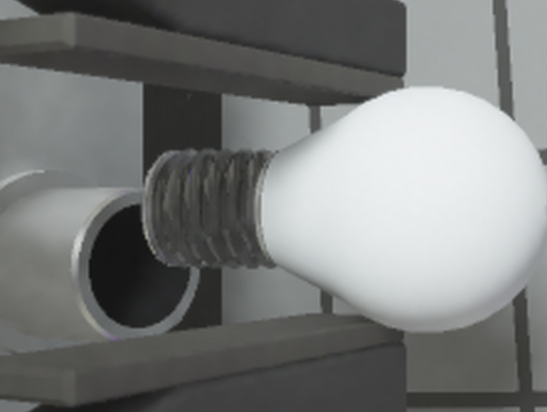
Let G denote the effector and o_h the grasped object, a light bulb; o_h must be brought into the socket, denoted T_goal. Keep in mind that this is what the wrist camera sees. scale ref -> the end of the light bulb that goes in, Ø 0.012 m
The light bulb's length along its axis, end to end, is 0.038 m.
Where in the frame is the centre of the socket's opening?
(142, 265)
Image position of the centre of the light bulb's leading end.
(172, 208)
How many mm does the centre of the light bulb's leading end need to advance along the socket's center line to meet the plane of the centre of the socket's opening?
6.7 mm
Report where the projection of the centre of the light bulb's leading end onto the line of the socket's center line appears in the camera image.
(191, 267)
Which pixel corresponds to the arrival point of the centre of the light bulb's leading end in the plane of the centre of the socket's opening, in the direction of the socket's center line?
(123, 208)
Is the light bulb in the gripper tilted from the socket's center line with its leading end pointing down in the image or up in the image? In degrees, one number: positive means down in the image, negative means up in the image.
0
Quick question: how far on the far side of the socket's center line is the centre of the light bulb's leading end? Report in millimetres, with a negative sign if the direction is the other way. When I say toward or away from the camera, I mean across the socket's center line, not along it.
-2.6
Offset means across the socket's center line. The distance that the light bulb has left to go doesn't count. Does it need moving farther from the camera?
Yes.
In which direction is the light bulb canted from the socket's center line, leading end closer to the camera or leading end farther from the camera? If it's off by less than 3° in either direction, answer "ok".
closer
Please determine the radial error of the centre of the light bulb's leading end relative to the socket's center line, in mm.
6.5 mm
